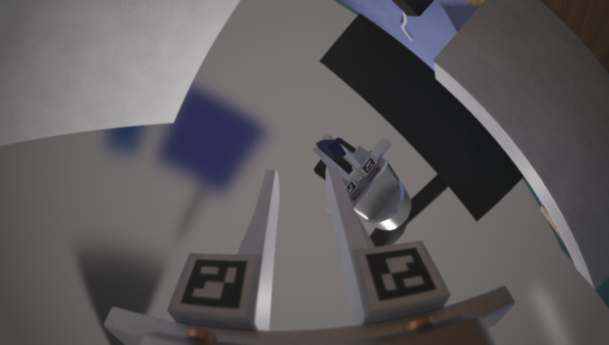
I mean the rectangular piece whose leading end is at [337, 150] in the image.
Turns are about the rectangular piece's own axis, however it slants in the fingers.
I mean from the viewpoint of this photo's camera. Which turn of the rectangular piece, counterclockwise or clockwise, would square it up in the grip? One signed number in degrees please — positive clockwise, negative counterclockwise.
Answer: -19.0

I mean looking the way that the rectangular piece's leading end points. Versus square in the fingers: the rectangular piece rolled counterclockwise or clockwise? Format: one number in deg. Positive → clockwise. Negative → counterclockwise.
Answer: -19.0

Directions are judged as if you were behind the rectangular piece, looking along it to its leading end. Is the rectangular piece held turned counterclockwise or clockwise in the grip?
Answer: counterclockwise

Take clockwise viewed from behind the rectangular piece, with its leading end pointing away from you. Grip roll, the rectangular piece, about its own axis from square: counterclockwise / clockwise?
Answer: counterclockwise
